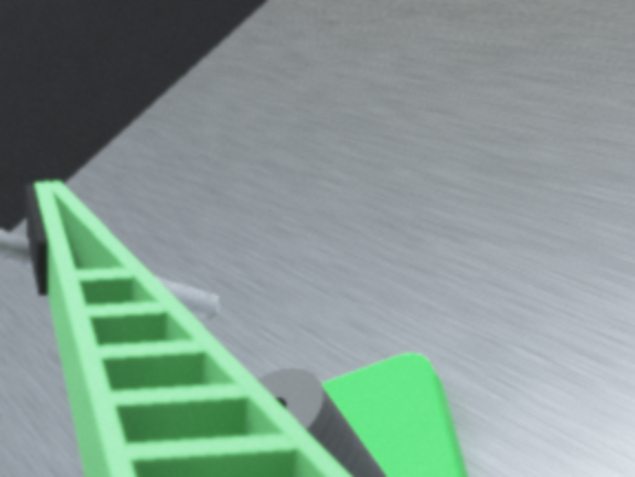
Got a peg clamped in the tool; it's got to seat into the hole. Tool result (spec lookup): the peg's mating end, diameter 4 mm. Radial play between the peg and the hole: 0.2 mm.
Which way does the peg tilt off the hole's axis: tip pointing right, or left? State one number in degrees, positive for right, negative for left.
34
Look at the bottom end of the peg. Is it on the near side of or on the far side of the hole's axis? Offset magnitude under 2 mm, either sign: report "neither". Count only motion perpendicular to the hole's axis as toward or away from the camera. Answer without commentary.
near side
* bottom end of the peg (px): (216, 308)
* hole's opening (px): (274, 407)
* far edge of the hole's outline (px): (269, 400)
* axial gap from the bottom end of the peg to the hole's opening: 26 mm
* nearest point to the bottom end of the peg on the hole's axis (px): (196, 304)
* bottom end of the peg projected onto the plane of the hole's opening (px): (294, 413)
